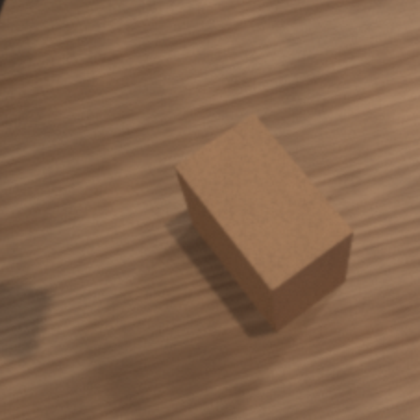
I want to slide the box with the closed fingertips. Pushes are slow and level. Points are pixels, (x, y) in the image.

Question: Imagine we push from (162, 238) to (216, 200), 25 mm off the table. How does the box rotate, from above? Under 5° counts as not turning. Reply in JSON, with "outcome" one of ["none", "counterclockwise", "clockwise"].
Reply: {"outcome": "clockwise"}

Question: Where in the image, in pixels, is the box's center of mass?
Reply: (265, 227)

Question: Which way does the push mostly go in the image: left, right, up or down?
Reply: right
